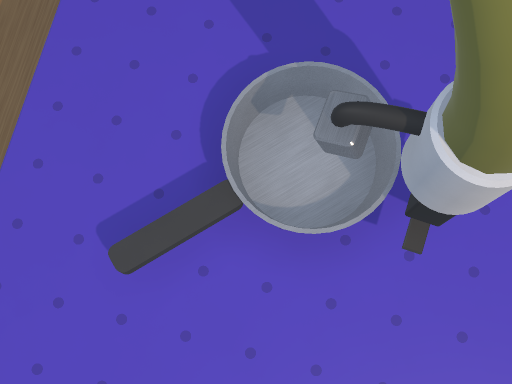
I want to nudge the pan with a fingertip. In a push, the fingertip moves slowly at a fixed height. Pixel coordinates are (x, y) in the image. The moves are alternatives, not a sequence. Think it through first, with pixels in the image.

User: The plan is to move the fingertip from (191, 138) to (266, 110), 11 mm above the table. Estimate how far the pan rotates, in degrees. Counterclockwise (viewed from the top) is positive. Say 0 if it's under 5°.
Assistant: Center of mass: (300, 160)
Looking along the push, its line passes 50 mm left of the center of mass.
Pushing on the left turns it clockwise.
Answer: -18

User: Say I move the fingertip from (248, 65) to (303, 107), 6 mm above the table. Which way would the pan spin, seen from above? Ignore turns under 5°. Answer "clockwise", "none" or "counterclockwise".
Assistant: Center of mass: (300, 160)
Looking along the push, its line passes 40 mm left of the center of mass.
Pushing on the left turns it clockwise.
Answer: clockwise
